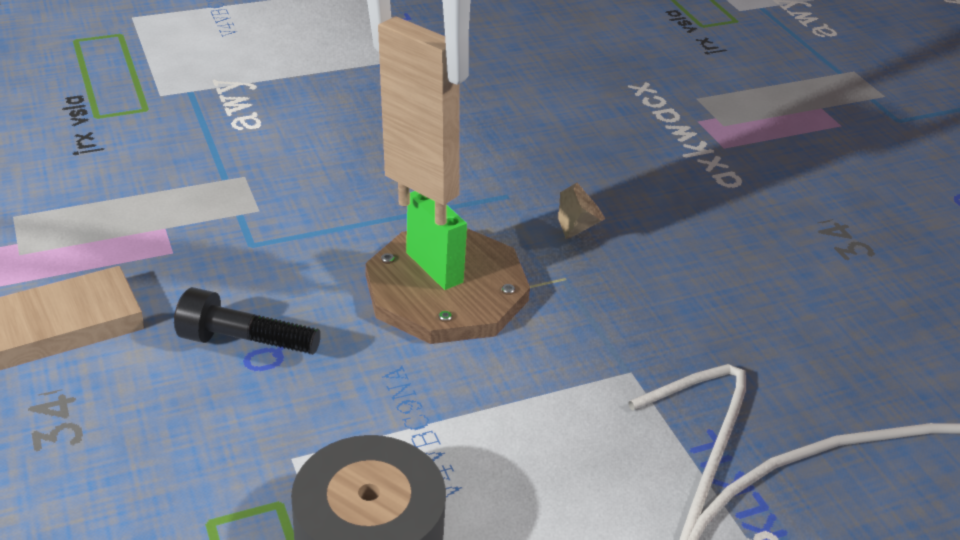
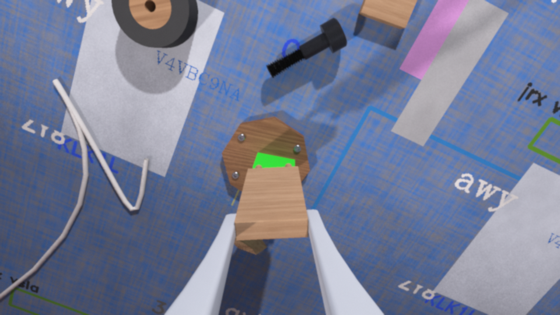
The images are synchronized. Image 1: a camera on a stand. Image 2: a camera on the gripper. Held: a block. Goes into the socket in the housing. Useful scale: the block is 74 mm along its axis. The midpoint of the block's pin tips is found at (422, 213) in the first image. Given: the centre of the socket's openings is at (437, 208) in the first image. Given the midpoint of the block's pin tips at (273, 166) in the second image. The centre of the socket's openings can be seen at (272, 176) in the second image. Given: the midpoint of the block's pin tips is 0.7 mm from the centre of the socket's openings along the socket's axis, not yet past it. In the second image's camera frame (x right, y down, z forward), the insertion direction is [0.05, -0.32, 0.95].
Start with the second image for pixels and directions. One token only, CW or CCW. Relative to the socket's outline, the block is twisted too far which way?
CCW

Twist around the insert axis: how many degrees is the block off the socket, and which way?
14°, counterclockwise

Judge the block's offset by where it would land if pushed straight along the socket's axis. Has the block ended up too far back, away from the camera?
No

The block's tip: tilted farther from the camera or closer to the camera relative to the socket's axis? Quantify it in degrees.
1° farther

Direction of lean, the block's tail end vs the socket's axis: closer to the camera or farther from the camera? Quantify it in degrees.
1° closer

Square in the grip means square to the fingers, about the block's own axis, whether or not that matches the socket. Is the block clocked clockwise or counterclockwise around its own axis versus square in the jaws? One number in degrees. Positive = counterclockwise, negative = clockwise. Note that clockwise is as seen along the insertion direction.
0
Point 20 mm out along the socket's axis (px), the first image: (438, 164)
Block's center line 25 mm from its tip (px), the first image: (421, 156)
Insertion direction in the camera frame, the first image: [-0.06, 0.77, 0.63]
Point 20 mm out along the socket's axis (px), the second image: (270, 190)
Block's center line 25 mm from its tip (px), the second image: (273, 182)
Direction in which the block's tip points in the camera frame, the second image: [0.00, -0.30, 0.95]
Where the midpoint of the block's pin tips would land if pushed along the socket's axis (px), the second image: (273, 166)
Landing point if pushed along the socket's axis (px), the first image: (422, 214)

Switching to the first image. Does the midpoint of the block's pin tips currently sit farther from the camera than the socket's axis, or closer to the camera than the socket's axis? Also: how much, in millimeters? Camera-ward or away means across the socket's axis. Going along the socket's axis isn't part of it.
5 mm closer

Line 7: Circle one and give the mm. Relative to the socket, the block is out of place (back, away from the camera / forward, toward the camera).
Forward, toward the camera, 5 mm
